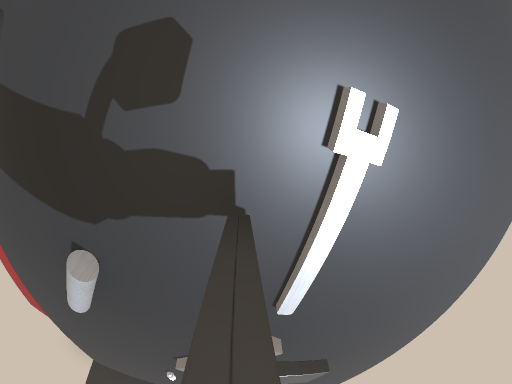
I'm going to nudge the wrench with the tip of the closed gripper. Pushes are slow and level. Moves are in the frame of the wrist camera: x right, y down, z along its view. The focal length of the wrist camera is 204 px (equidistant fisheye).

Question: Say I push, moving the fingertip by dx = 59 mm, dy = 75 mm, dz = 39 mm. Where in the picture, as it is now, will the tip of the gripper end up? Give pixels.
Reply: (315, 298)

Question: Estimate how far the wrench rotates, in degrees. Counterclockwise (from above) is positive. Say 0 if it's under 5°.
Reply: 17
